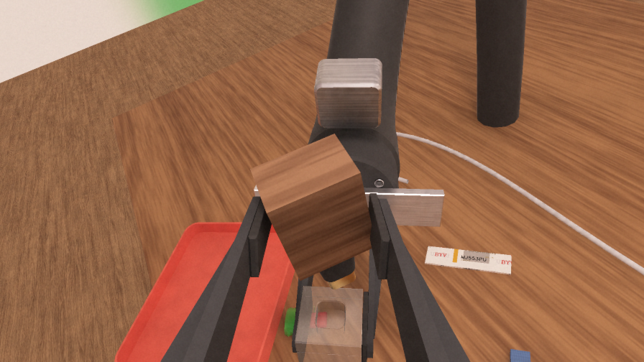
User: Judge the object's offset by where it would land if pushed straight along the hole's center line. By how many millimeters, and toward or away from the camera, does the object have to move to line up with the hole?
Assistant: 3.1 mm toward the camera.

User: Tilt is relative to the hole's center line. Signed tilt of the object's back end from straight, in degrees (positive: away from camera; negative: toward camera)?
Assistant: -3°

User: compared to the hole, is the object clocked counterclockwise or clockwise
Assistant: counterclockwise

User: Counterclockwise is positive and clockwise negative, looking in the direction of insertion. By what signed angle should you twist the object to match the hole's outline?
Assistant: -26°

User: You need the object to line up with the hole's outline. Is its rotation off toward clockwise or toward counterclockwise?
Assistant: It's off toward counterclockwise.

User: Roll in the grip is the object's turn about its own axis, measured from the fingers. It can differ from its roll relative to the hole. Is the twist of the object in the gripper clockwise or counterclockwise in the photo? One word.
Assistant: counterclockwise

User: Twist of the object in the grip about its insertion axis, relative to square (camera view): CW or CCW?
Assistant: CCW

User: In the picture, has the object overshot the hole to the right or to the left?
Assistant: It has overshot to the right.

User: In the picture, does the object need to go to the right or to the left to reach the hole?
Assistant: It needs to go to the left.

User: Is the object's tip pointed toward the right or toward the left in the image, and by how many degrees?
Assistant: Toward the right, 9°

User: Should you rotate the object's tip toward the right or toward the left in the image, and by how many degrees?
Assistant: Toward the left, 9°
